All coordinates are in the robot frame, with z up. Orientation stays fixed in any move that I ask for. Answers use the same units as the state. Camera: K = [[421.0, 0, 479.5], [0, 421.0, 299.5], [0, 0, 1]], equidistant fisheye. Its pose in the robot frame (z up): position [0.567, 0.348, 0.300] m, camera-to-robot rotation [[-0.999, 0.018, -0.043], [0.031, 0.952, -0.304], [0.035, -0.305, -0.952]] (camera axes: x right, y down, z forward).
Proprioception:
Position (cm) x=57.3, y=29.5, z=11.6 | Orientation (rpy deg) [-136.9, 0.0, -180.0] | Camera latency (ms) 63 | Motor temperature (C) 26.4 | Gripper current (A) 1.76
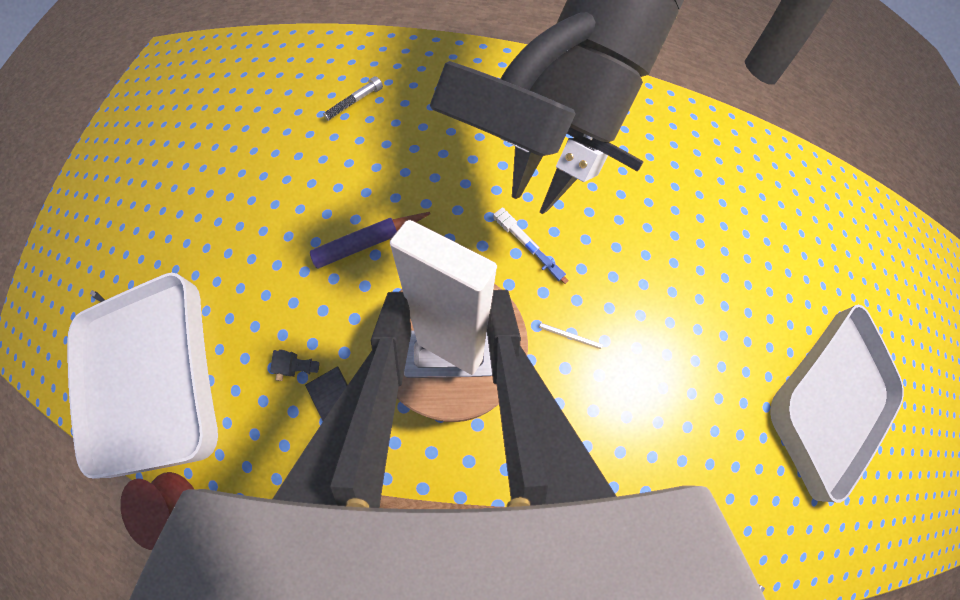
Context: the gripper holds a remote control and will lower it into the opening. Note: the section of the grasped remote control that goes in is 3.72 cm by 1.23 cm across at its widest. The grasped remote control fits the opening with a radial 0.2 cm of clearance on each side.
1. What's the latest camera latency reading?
63 ms

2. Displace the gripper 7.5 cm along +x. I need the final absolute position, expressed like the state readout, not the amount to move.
x=64.8, y=29.5, z=11.6
